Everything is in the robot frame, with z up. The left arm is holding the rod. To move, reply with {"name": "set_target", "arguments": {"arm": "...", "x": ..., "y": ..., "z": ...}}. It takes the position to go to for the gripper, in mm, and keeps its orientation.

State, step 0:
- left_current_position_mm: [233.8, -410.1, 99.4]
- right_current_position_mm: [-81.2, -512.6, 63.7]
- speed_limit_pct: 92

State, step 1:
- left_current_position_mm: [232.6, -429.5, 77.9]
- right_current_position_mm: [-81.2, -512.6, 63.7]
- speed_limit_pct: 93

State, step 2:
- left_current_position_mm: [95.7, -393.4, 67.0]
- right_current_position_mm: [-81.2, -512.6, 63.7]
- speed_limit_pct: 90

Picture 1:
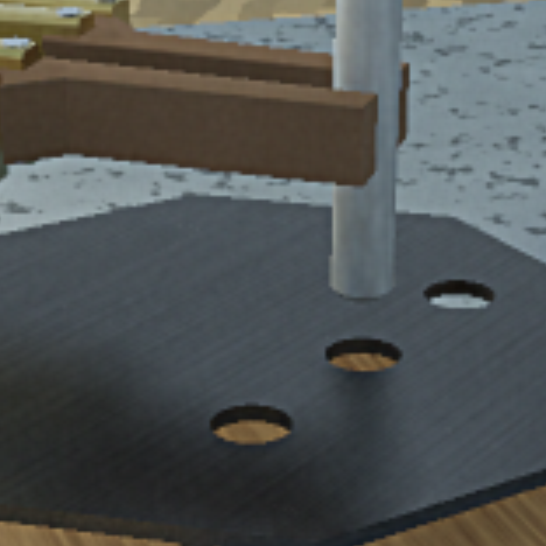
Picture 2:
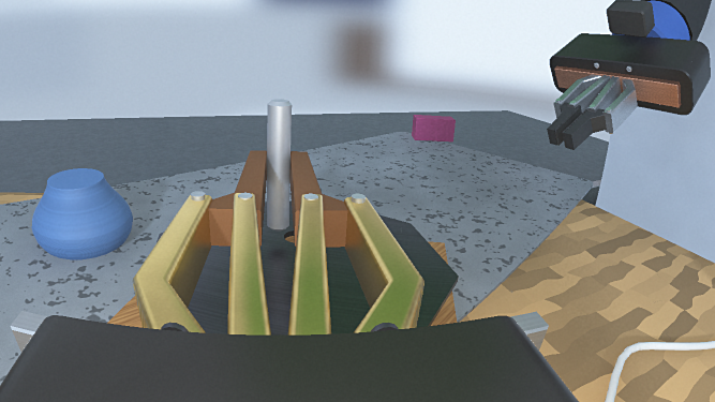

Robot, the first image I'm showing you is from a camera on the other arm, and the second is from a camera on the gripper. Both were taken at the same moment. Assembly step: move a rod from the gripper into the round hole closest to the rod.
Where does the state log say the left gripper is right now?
[95.7, -393.4, 67.0]
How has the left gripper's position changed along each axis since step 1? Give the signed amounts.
[-136.9, 36.1, -10.9]
